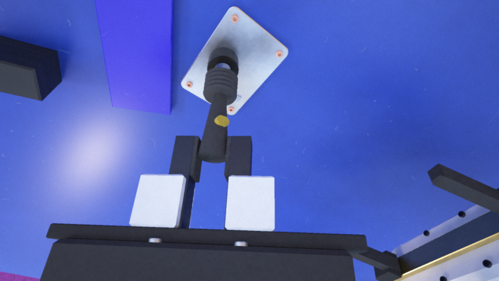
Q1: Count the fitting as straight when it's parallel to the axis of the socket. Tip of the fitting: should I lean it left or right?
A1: Left.
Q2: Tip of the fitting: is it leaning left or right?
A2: Right.
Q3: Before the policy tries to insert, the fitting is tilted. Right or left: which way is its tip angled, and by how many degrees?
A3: Right, 2 degrees
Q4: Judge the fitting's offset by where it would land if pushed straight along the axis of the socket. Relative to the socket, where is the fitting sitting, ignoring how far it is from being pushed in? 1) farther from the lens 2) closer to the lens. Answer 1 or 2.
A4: 2
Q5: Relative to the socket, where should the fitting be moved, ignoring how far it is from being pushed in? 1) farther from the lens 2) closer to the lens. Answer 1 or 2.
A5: 1
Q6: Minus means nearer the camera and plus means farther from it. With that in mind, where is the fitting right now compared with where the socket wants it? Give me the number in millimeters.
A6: -2.1 mm
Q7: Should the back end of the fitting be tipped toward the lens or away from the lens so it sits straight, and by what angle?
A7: Toward the lens, 21°
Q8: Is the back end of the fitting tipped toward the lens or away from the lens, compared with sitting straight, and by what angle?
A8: Away from the lens, 21°
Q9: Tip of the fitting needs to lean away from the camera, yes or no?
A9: Yes
